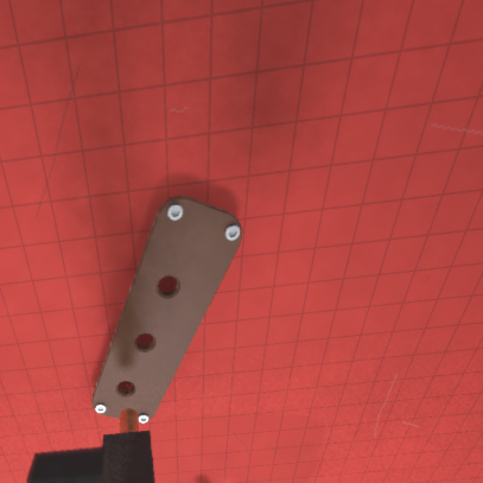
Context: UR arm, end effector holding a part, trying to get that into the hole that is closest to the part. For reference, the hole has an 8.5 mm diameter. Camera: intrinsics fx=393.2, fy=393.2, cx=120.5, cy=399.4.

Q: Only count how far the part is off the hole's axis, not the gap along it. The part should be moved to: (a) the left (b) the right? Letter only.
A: a

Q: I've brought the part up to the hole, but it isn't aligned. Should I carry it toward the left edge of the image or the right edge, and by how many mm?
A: The left edge, 1.0 mm

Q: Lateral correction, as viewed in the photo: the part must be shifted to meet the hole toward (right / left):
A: Left

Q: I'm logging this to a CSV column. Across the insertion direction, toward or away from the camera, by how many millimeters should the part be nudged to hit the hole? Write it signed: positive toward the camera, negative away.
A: -3.0

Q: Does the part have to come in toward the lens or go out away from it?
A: out

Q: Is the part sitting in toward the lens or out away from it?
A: in

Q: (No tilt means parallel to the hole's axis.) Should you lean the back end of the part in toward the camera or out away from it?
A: away

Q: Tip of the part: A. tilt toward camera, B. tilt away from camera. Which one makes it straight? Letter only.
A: A

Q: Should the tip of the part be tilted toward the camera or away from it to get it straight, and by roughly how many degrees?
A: Toward the camera, 9°
